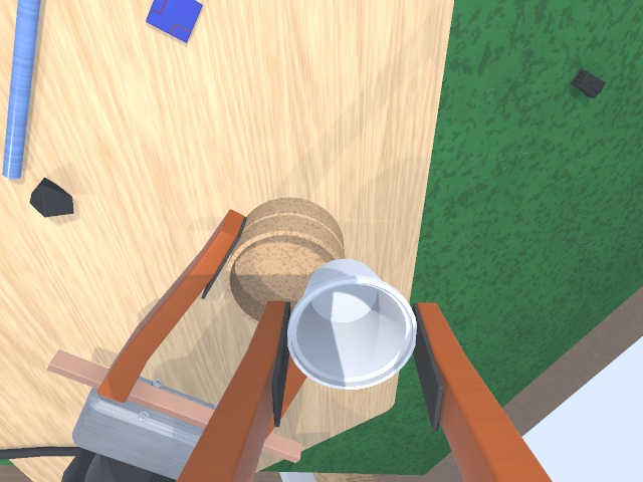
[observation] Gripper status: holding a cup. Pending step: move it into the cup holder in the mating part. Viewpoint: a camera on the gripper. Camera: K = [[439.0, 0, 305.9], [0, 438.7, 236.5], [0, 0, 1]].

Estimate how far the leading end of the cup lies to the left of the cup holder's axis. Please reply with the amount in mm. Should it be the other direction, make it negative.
-19
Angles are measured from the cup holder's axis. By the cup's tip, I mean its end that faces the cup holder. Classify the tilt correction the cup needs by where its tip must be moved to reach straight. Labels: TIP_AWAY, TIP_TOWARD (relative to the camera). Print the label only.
TIP_TOWARD
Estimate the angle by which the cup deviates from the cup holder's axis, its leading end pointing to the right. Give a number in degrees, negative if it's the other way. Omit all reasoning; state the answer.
-2
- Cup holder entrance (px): [286, 284]
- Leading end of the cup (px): [343, 292]
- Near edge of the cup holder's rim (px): [285, 235]
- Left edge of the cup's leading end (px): [306, 292]
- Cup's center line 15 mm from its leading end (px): [348, 317]
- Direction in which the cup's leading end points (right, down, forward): [-0.02, -0.37, 0.93]
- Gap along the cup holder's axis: 4 mm
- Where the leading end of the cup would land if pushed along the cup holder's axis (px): [342, 284]
